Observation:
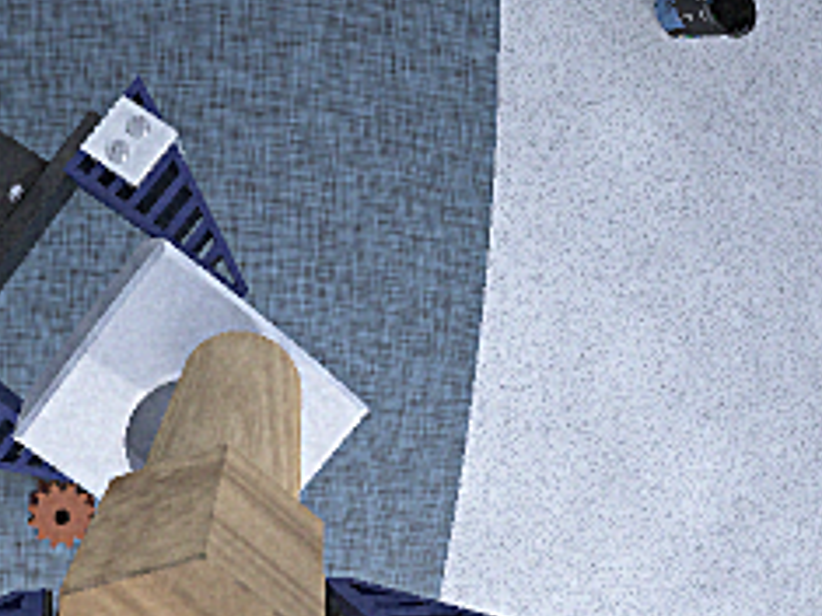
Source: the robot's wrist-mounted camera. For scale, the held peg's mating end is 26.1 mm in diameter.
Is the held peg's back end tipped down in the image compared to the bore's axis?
Yes

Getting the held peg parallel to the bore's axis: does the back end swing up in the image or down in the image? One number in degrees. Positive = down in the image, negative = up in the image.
-10.5

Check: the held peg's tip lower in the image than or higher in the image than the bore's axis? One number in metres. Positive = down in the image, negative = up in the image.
-0.0136

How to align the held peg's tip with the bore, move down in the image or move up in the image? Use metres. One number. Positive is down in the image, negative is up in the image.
0.0136

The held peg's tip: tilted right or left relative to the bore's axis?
Right

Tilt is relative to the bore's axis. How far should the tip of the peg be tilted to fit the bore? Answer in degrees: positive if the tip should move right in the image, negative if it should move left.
-12.9°

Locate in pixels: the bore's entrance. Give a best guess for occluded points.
(191, 444)

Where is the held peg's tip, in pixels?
(240, 388)

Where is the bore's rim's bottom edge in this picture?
(188, 507)

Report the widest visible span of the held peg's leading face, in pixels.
122 px

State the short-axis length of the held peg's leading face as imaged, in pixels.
112 px

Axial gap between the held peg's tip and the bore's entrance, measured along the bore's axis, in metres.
Unclear from nearly end-on: probably 0.0000 to 0.0130 m. A side view would help.

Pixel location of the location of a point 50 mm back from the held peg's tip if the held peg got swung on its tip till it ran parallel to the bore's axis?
(293, 440)

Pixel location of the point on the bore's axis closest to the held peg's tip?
(193, 448)
